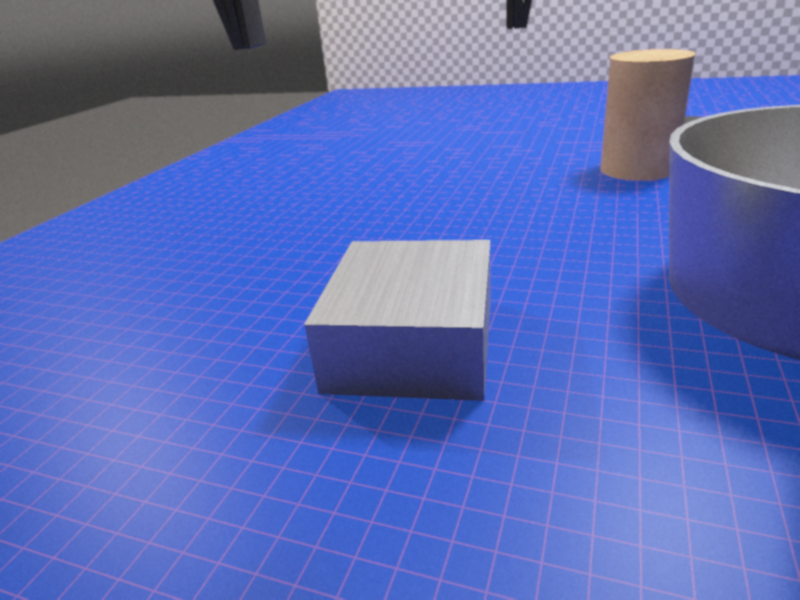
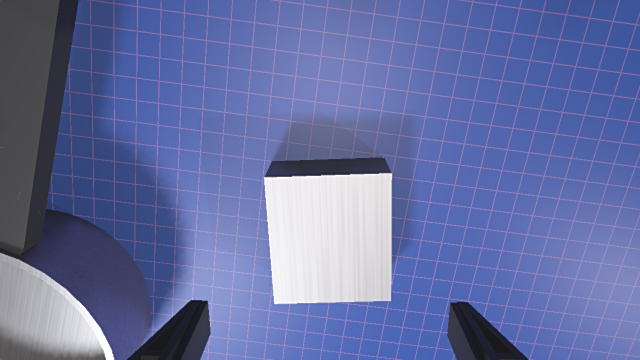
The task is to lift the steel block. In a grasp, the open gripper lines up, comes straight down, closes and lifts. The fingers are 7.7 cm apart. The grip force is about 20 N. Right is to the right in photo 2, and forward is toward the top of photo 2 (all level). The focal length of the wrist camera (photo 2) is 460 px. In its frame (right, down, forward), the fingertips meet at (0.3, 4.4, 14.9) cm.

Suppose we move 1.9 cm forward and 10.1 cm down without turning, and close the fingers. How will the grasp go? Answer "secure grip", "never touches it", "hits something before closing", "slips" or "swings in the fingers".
swings in the fingers

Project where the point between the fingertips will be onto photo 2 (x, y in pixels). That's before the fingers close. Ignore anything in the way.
(329, 172)

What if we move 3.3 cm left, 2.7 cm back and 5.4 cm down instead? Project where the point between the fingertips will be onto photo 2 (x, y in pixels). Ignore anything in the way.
(256, 299)

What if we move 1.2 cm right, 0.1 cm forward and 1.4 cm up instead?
(368, 343)

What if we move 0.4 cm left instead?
(315, 317)

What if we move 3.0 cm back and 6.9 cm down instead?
(328, 288)
